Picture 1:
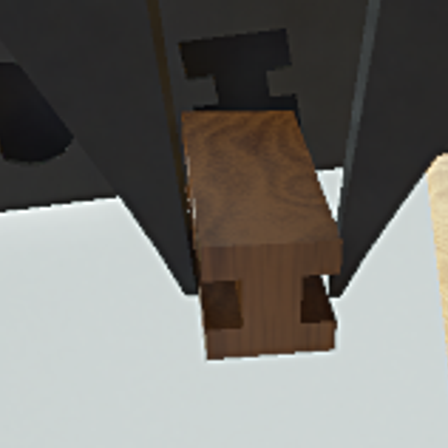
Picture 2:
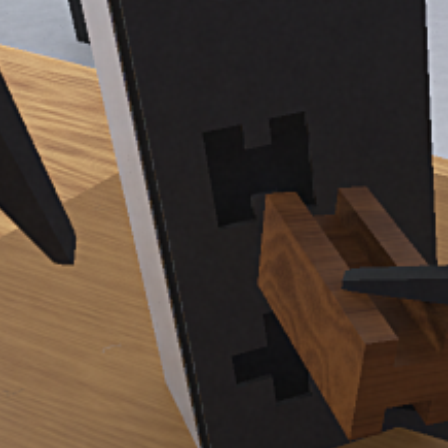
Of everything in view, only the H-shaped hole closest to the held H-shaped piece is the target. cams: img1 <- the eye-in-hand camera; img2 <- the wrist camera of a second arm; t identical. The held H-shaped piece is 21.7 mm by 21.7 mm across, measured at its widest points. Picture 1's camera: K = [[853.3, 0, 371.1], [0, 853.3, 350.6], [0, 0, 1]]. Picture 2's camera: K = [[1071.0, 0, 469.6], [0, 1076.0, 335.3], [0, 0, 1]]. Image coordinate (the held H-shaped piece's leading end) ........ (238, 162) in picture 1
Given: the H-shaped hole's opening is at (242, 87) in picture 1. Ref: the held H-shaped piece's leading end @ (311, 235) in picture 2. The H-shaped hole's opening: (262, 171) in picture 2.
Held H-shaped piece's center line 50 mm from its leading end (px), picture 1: (272, 302)
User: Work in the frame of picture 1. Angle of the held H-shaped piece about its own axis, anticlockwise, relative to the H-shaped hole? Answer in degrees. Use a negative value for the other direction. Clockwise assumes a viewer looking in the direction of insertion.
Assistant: -10
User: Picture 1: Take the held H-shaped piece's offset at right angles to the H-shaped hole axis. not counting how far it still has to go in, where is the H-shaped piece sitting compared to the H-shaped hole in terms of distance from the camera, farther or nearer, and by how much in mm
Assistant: farther, 1 mm
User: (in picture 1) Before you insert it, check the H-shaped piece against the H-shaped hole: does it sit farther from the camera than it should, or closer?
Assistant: Farther
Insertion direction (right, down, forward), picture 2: [-0.46, -0.49, 0.74]
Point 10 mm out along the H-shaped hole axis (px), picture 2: (276, 187)
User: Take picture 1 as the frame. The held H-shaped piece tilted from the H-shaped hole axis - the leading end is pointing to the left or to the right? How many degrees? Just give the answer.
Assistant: Left, 7°
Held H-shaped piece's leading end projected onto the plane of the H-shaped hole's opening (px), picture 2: (257, 171)
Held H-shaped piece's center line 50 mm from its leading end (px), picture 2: (412, 383)
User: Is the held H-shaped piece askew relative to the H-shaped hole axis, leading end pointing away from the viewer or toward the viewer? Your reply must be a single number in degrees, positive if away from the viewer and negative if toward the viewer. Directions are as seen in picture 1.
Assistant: 2
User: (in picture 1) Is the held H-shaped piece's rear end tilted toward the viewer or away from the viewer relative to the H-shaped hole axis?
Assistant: Toward
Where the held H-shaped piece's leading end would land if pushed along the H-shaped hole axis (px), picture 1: (242, 92)
